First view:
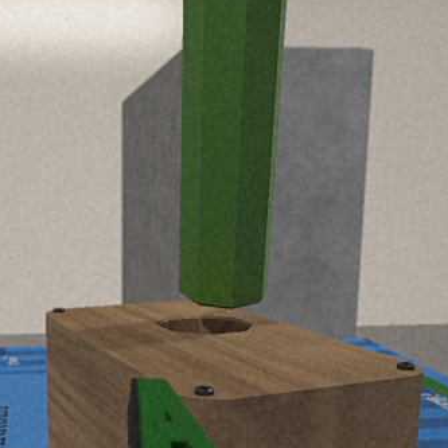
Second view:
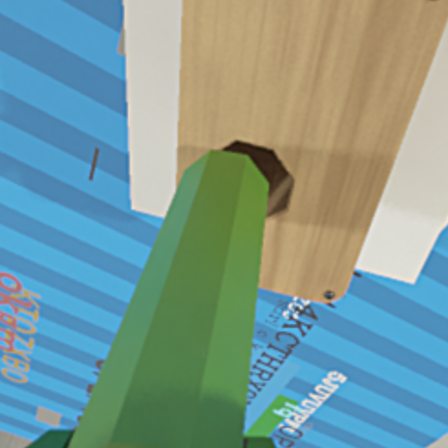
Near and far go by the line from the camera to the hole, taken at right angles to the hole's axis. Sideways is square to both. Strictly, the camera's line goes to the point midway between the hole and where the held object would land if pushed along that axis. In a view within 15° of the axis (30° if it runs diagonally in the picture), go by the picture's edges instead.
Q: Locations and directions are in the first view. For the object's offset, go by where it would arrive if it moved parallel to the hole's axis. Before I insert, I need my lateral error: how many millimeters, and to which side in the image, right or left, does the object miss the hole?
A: 5.4 mm, right

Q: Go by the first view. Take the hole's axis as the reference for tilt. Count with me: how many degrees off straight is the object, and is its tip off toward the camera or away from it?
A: 13 degrees, away from the camera.

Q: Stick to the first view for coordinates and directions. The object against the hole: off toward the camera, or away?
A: away

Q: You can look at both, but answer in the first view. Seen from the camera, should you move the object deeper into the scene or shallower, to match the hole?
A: Shallower

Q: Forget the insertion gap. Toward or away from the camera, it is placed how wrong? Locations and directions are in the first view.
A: Too far away from the camera
